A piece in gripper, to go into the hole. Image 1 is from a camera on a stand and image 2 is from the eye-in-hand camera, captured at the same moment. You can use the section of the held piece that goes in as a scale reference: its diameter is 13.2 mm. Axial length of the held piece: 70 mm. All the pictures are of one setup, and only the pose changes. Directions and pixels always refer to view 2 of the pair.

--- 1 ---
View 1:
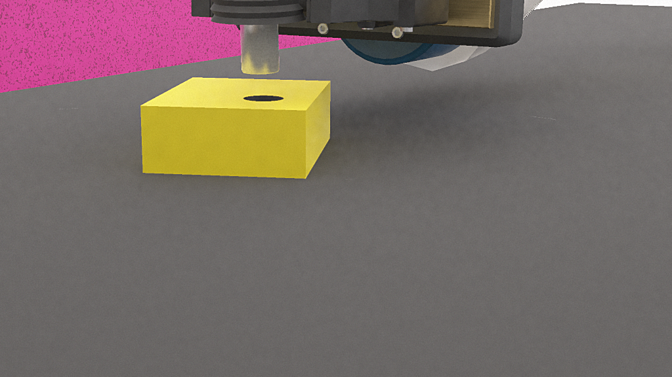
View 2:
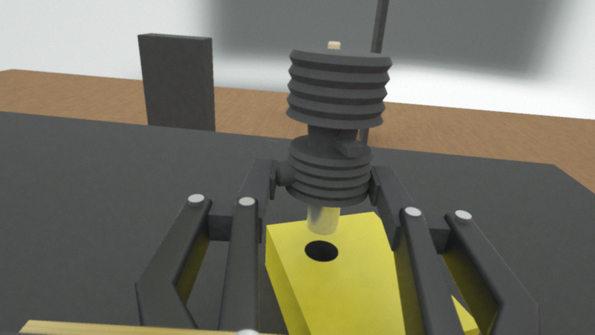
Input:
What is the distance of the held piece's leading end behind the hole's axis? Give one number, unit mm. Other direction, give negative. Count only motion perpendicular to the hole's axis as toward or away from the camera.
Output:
2.9
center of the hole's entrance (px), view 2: (321, 250)

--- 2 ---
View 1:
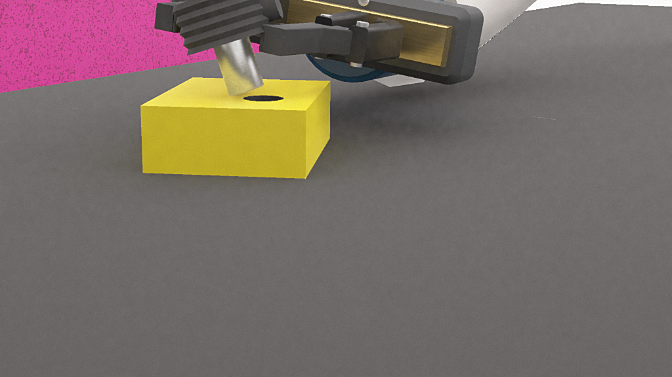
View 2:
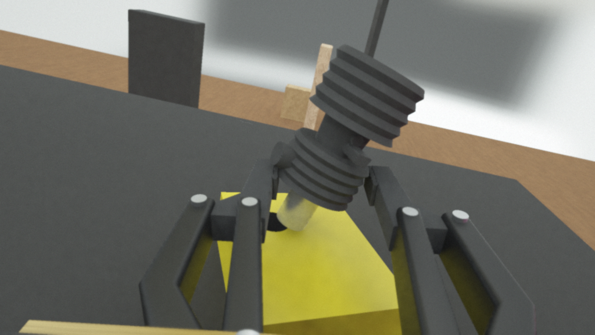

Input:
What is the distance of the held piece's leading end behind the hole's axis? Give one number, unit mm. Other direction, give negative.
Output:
-0.4
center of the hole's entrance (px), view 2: (272, 221)

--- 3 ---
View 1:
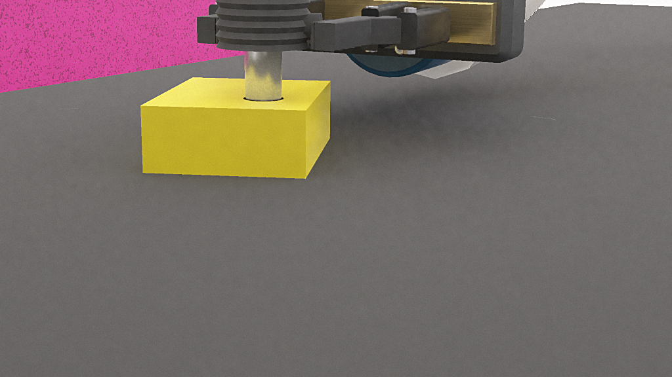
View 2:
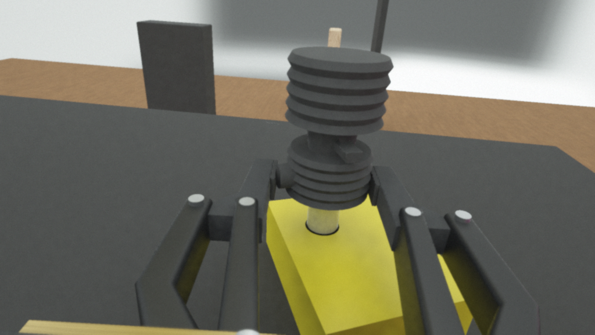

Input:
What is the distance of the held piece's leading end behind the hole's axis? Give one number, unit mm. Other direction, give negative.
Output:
0.0
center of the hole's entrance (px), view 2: (322, 225)

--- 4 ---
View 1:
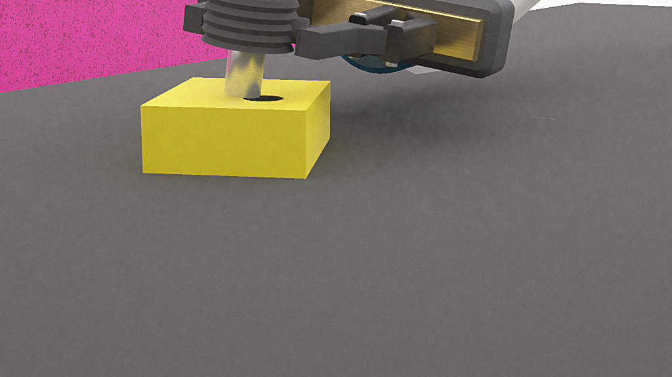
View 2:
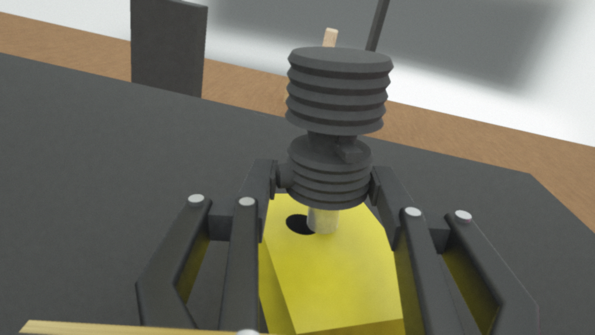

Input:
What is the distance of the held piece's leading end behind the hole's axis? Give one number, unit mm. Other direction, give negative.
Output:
1.9
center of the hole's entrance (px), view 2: (302, 224)

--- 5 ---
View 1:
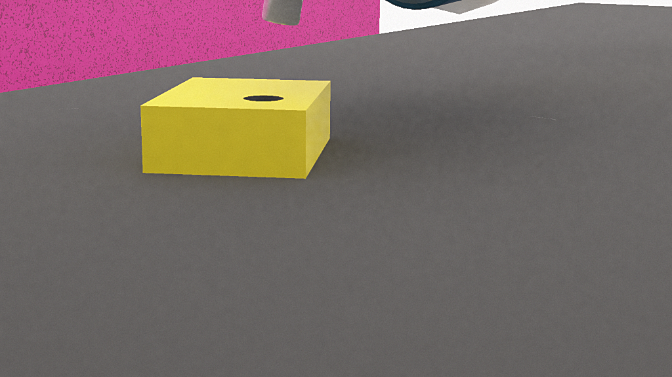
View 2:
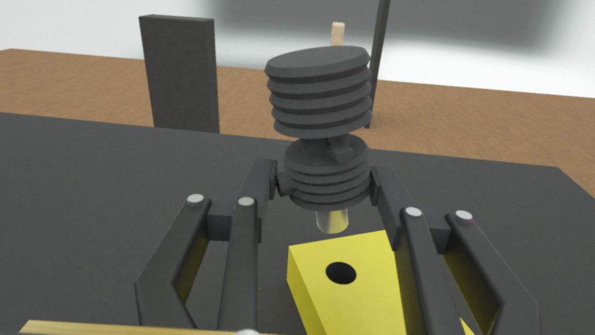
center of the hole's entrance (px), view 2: (340, 272)
